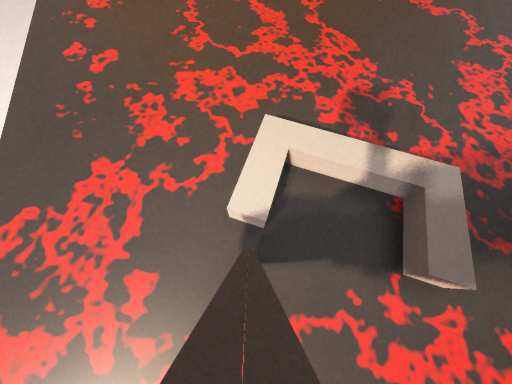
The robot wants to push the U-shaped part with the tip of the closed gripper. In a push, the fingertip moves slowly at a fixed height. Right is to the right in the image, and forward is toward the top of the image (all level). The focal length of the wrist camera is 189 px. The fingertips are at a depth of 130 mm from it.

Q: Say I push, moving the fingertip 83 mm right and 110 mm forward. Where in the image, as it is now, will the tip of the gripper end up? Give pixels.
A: (338, 136)

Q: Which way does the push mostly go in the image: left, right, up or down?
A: up

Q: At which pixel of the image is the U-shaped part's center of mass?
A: (347, 179)

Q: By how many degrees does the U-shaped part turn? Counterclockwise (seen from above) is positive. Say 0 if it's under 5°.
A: -24

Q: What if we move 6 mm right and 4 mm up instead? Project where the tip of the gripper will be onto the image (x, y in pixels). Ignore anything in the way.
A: (256, 260)

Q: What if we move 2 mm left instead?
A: (245, 260)

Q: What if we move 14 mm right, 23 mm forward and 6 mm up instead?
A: (267, 225)

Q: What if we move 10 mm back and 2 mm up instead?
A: (247, 275)

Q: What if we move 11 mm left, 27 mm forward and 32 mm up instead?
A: (230, 208)
